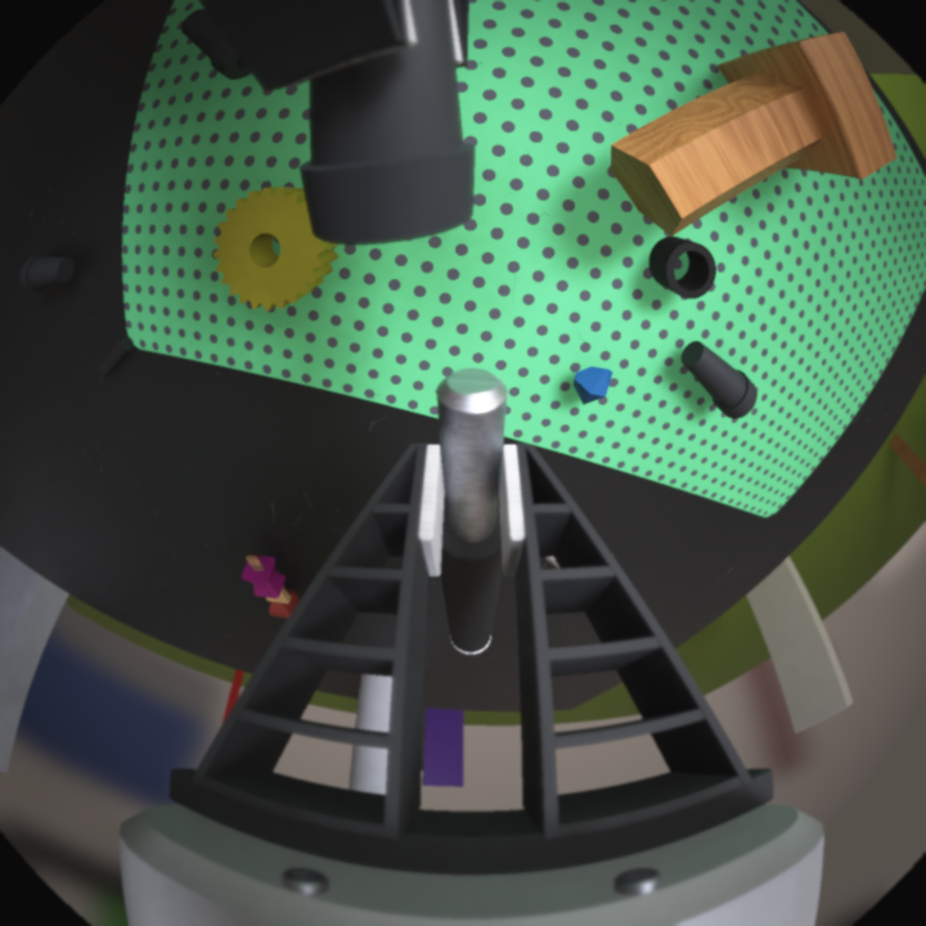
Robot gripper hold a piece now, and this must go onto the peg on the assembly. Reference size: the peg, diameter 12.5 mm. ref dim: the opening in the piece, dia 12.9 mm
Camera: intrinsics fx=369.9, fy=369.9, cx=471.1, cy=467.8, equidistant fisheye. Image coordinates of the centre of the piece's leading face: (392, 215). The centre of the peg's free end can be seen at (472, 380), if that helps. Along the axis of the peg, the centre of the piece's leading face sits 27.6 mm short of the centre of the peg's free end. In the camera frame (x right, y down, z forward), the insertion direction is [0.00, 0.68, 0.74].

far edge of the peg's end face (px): (469, 367)
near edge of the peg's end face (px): (474, 395)
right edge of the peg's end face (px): (496, 379)
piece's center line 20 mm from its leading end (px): (383, 90)
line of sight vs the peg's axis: 56°
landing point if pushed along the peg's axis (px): (406, 365)
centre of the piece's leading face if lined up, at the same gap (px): (472, 217)
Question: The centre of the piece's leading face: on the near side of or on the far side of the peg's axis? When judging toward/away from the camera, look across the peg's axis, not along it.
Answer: far side
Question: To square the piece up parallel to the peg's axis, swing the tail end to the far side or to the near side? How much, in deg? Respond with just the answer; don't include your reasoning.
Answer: far side, 10°
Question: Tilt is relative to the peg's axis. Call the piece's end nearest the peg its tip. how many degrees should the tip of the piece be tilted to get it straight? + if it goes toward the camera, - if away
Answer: +10°
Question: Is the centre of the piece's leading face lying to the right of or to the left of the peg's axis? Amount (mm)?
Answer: left, 11 mm
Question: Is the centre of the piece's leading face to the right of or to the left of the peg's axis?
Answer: left
